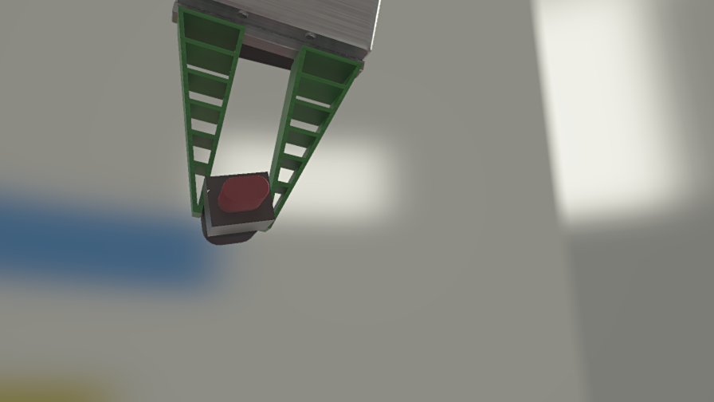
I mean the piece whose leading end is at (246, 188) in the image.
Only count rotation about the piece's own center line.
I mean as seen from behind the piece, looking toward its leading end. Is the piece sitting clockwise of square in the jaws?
yes
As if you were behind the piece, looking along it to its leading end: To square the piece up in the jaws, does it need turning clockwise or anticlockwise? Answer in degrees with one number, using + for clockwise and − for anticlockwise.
-19.3
